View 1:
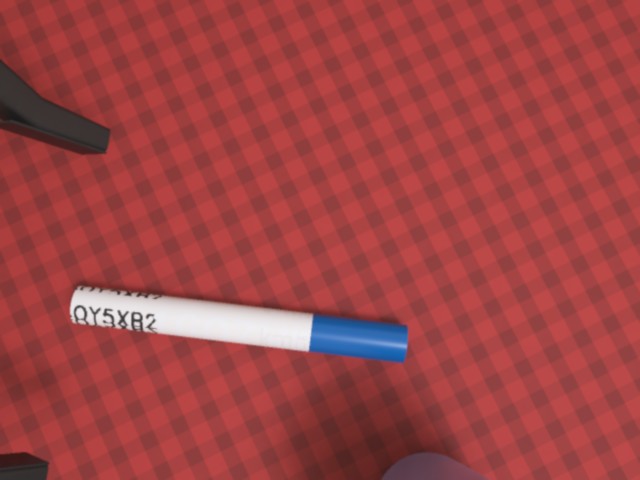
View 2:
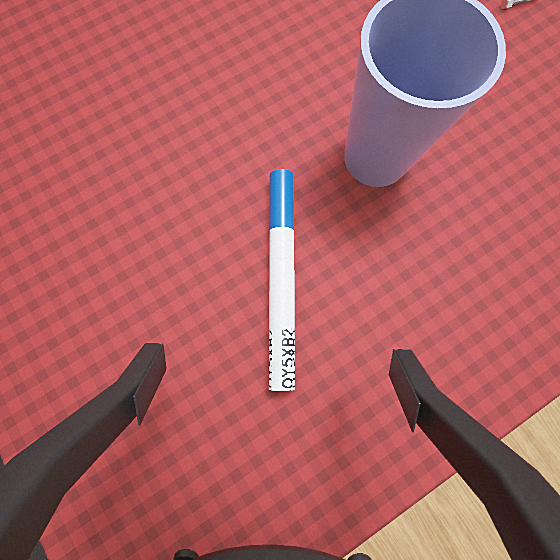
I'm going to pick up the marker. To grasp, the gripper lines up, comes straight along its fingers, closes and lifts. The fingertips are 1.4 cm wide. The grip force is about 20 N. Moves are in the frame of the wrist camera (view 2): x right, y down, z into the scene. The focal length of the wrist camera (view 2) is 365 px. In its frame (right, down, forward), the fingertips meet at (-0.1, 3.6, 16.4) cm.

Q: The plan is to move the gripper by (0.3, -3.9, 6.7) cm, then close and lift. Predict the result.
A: It's held firmly, and lifts cleanly.

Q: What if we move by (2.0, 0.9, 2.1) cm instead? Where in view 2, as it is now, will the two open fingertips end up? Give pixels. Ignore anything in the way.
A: (217, 365) and (416, 370)

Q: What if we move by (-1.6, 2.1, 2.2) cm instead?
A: (148, 389) and (346, 394)

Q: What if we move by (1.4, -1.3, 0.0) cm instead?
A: (197, 326) and (422, 332)

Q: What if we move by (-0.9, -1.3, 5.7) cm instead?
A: (180, 314) and (347, 318)
